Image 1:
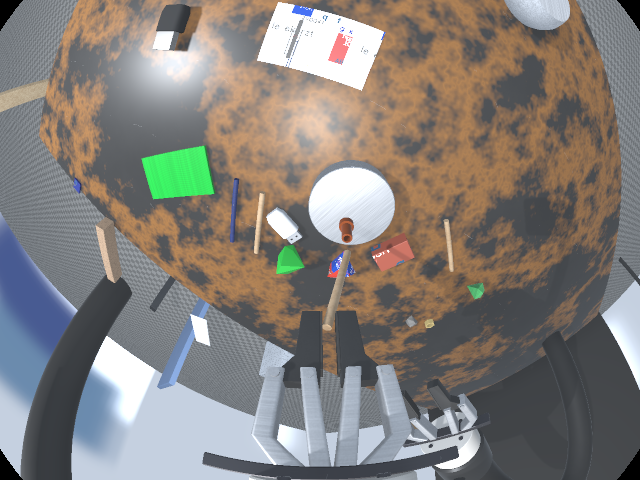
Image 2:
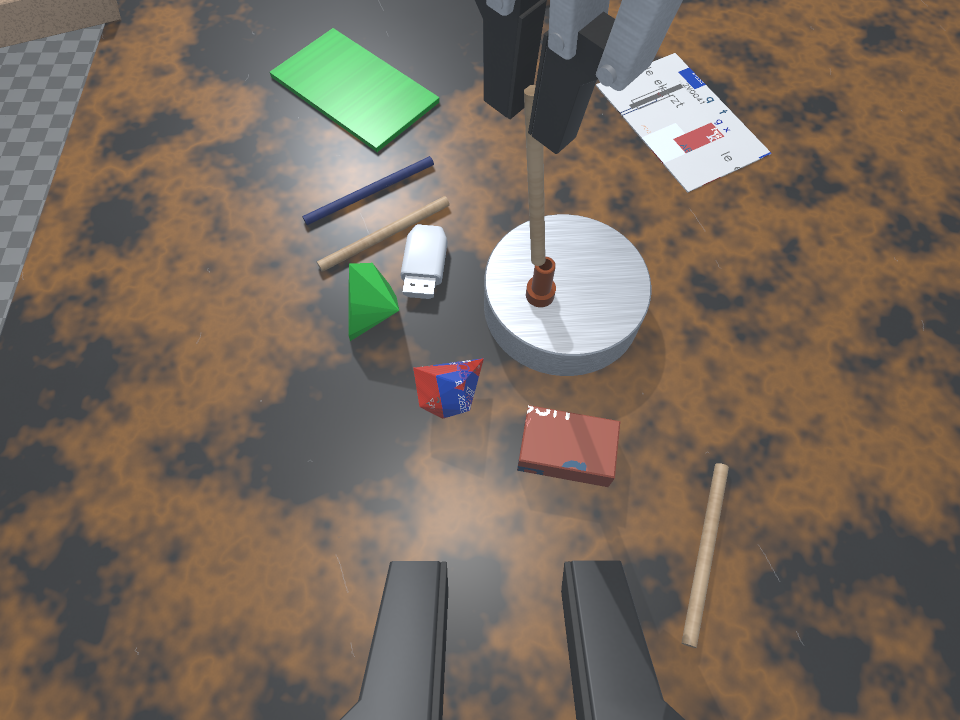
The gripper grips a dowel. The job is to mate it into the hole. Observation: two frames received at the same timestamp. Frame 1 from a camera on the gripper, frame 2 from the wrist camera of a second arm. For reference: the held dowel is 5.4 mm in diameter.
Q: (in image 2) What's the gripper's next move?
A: Swing the dowel's back end 7.3 degrees to the right and 7.5 degrees nearer to the camera, pivoting on its tip. Shift the dowel 3 mm to the right and 5 mm further from the camera. Then guide it straight in.
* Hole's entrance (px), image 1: (347, 238)
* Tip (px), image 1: (347, 252)
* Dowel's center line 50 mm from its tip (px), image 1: (334, 300)
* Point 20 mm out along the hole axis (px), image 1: (347, 254)
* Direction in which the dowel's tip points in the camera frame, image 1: [0.24, -0.51, 0.82]
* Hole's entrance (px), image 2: (545, 264)
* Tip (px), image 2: (538, 260)
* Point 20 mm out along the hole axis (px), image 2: (550, 233)
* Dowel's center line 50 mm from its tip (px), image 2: (534, 150)
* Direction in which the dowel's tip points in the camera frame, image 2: [0.10, 0.56, 0.82]
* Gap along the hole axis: 10 mm
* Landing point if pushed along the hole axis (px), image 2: (536, 274)
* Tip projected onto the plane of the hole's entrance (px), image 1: (347, 245)
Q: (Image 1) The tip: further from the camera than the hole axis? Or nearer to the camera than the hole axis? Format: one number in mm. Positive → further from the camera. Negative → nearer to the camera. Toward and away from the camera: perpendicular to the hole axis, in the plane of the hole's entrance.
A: 6
